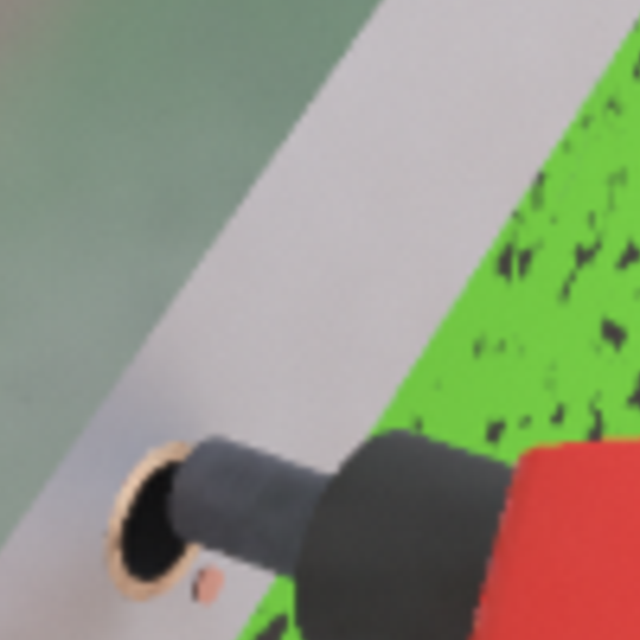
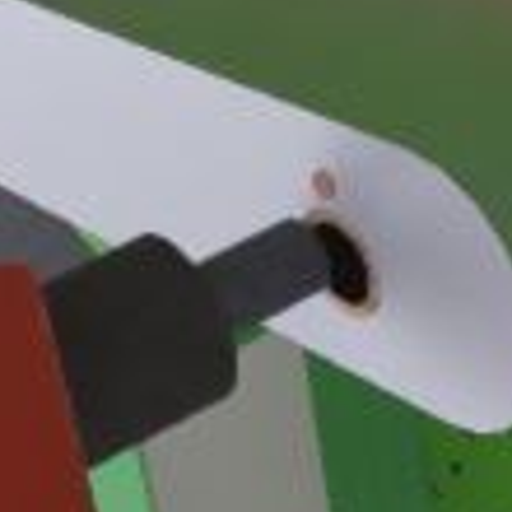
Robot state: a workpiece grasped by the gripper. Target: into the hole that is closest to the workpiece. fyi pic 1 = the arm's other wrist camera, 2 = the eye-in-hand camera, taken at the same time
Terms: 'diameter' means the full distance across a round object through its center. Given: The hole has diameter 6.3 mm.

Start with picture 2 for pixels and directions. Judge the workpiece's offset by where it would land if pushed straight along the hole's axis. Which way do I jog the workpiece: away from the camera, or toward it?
toward
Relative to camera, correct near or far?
Near
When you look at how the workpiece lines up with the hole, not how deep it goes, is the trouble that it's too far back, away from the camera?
Yes
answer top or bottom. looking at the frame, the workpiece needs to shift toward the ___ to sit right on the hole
bottom
